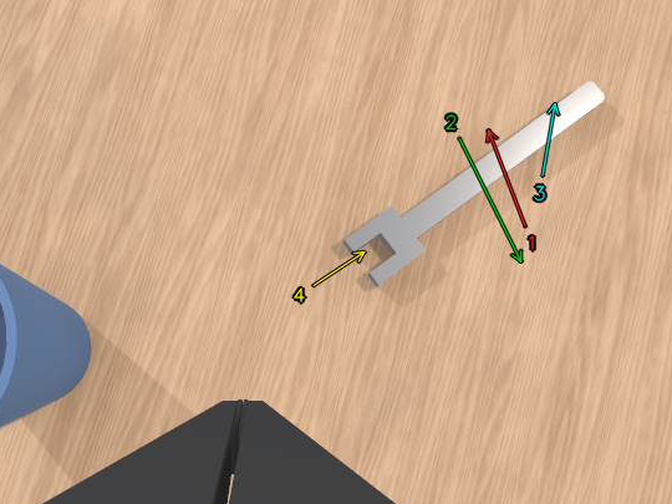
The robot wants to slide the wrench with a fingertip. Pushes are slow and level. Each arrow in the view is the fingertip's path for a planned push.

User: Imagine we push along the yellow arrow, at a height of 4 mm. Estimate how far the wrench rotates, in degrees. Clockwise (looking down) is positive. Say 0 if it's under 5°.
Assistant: 0
